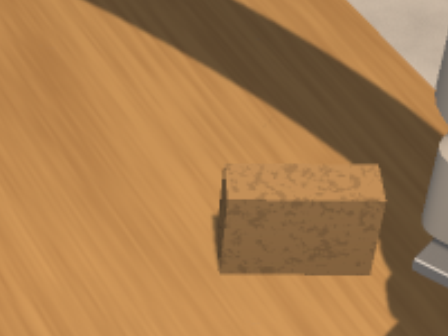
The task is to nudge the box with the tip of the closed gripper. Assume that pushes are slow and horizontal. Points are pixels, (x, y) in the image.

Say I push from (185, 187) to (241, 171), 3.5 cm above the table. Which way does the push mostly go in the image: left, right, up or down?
right

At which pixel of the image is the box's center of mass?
(297, 220)

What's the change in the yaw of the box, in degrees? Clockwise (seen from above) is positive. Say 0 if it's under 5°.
19
